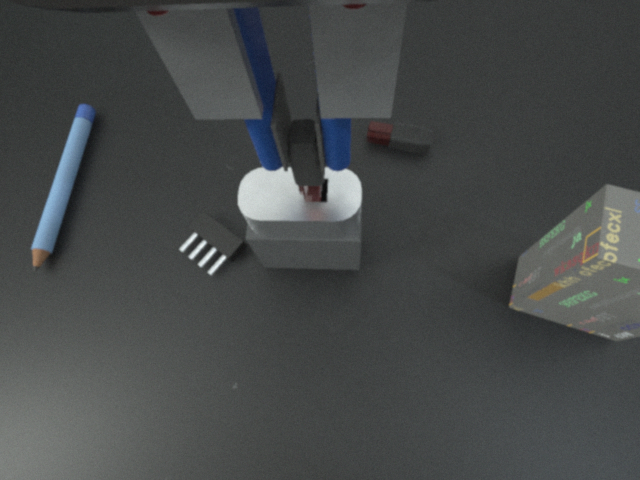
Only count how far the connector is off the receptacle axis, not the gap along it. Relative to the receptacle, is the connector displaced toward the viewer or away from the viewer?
Toward the viewer
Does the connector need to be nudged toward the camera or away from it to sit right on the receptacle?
Away from it
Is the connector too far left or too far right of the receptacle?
left
